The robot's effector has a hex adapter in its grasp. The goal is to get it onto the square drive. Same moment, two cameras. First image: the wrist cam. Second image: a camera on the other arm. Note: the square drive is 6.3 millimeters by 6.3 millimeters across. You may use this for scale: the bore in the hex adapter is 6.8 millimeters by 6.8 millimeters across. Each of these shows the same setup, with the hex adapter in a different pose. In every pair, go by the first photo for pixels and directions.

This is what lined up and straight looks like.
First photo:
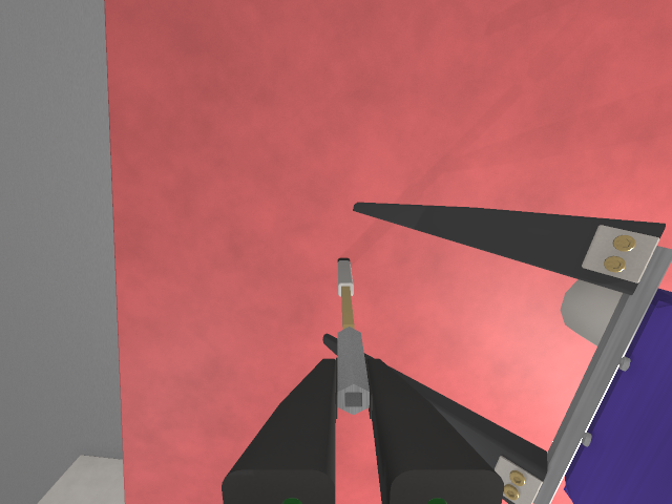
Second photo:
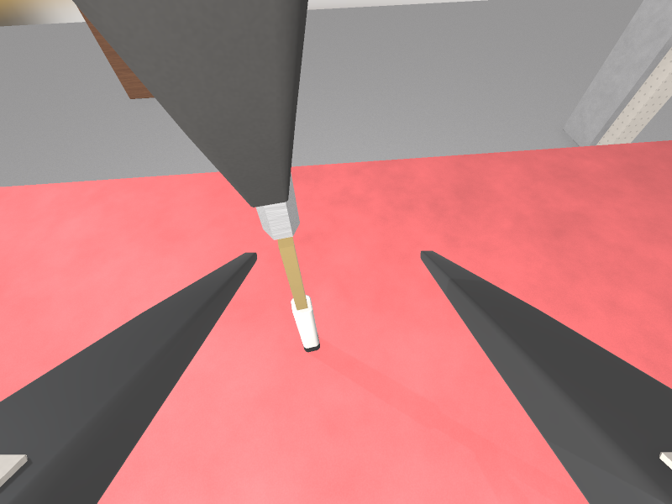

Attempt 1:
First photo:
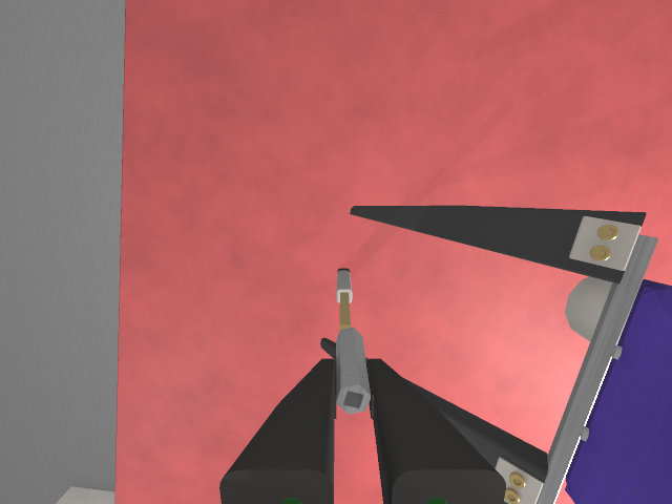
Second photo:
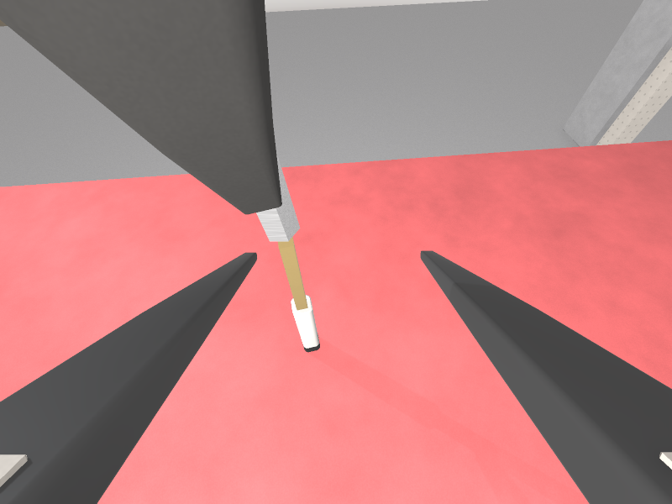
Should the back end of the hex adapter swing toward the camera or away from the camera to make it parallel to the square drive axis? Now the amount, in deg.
toward, 5 degrees

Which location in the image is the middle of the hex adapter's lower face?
[349, 338]

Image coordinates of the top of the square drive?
[345, 330]

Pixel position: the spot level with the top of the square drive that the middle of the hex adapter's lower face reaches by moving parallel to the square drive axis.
[348, 330]

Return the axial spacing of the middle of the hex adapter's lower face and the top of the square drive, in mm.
10.0 mm

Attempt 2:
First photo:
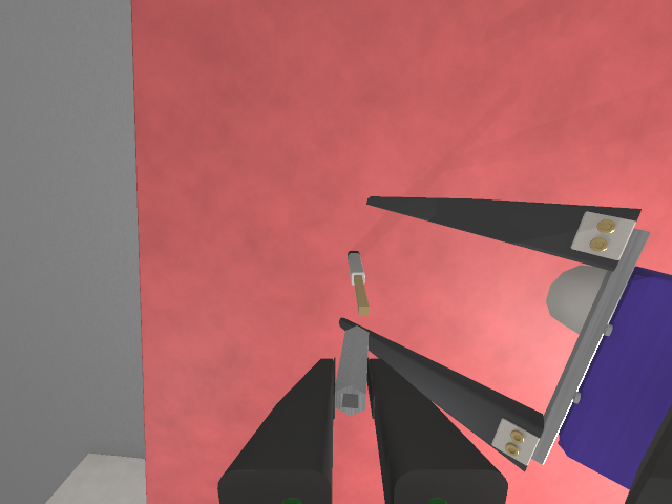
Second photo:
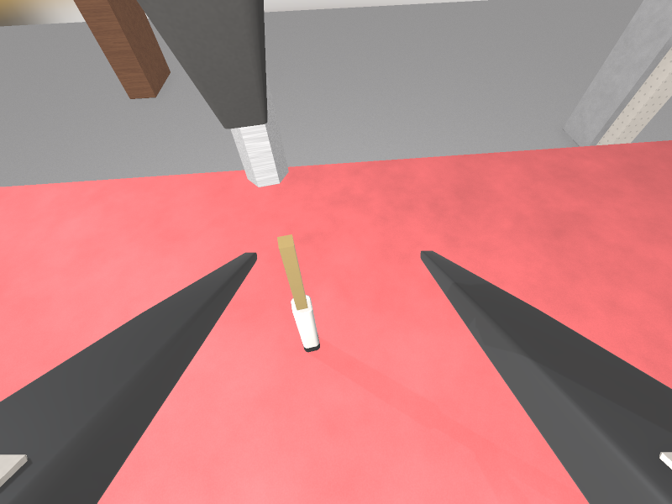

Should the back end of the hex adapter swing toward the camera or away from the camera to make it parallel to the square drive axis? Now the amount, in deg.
toward, 1 degree

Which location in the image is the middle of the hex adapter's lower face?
[356, 337]

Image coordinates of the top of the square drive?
[364, 311]

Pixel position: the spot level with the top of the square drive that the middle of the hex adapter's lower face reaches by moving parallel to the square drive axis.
[353, 312]

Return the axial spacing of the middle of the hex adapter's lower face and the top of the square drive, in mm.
28.7 mm
